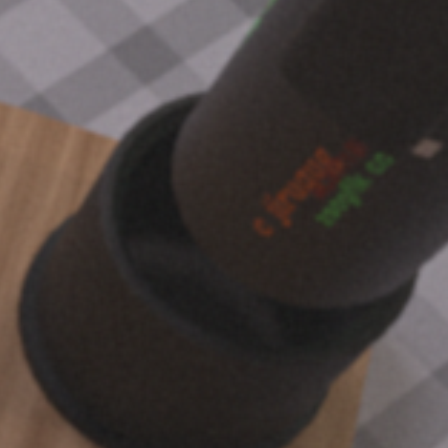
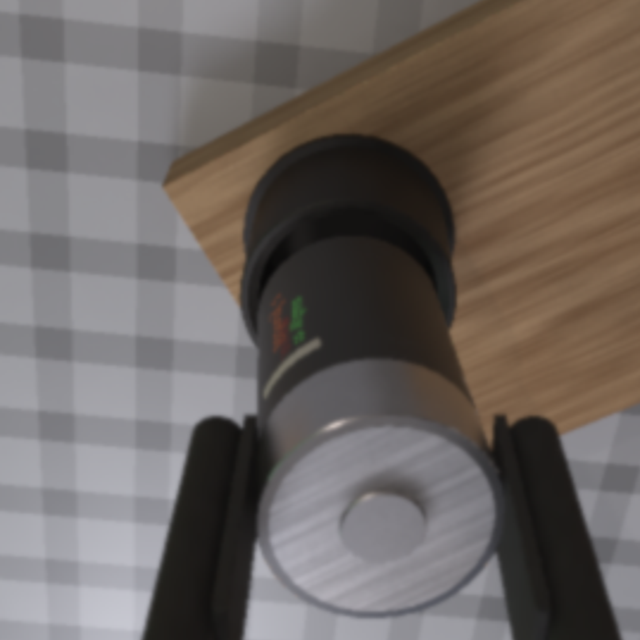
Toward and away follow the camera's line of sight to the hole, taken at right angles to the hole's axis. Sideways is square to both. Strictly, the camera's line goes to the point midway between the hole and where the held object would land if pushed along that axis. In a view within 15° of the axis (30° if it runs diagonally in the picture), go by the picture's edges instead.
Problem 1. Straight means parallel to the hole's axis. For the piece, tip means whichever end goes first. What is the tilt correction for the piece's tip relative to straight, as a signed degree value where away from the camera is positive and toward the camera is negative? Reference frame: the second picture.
-2°

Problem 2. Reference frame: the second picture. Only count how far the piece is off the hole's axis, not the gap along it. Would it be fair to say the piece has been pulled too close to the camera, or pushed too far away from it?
pulled

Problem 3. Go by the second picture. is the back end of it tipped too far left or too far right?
right

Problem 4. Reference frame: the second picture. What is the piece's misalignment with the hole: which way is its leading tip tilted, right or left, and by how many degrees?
Left, 4 degrees

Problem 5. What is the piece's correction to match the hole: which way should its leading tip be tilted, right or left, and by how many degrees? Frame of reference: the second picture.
Right, 4 degrees
